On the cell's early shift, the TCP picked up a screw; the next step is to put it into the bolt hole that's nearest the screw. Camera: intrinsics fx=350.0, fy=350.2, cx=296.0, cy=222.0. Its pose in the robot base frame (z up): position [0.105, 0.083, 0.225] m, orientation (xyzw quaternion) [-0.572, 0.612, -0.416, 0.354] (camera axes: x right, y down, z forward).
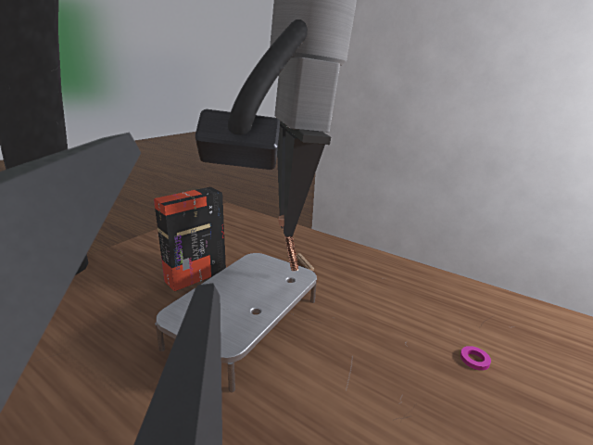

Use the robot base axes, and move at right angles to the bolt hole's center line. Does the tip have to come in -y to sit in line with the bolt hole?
no
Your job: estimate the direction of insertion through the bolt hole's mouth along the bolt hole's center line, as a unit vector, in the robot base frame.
[0.00, 0.00, -1.00]
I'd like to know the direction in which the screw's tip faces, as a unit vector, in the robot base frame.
[-0.06, -0.20, -0.98]
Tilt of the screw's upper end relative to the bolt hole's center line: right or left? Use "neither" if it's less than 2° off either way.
left
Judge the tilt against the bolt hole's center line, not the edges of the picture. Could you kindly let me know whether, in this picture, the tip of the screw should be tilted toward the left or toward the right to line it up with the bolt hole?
The tip should be tilted toward the left.
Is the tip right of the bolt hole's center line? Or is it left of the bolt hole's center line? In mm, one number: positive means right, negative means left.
3.6
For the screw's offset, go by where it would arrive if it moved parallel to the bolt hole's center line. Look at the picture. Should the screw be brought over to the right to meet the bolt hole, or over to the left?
left
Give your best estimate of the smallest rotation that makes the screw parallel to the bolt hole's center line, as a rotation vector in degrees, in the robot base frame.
[11, -4, 0]
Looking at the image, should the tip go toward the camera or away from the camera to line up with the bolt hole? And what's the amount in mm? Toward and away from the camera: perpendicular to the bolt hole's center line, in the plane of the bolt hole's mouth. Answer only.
1.1 mm toward
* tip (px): (294, 269)
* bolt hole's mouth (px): (290, 280)
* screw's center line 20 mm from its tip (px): (291, 251)
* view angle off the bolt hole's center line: 56.8°
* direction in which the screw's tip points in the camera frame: [0.16, 0.92, 0.36]
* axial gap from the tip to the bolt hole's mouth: 11.7 mm
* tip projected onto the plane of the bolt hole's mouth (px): (294, 279)
